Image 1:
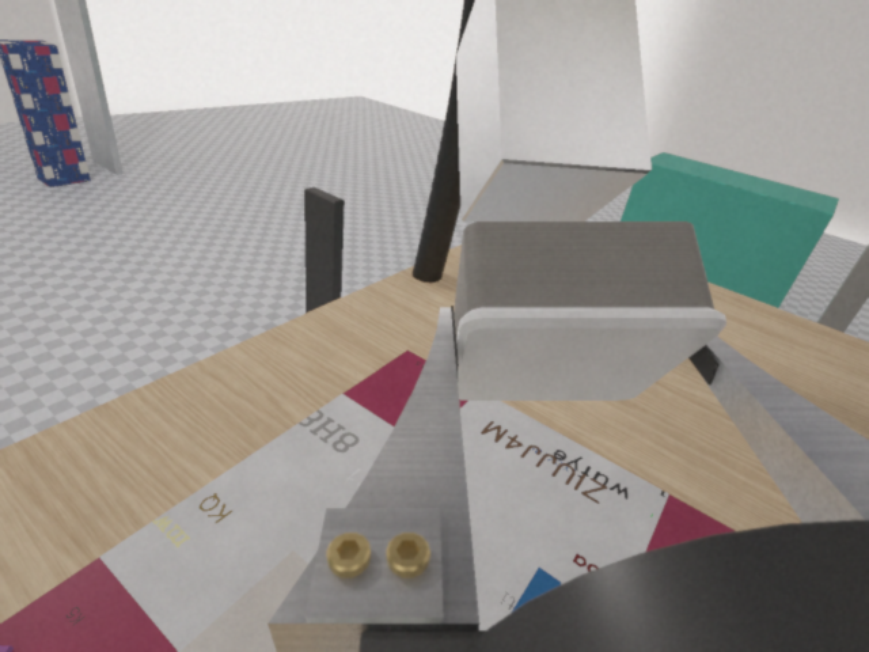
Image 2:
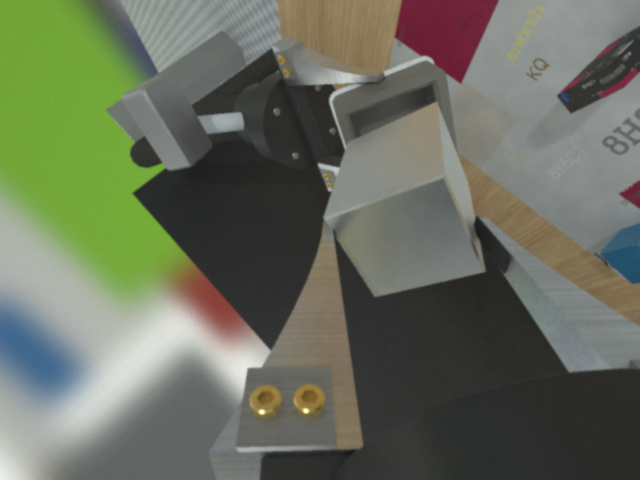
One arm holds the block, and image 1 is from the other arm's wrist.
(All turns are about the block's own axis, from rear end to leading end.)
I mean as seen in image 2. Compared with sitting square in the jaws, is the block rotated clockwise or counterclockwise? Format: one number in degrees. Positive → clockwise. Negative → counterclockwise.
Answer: -31

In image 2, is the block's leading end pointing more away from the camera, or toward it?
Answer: away

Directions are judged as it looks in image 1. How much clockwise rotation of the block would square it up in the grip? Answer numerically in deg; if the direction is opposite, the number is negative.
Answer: -31
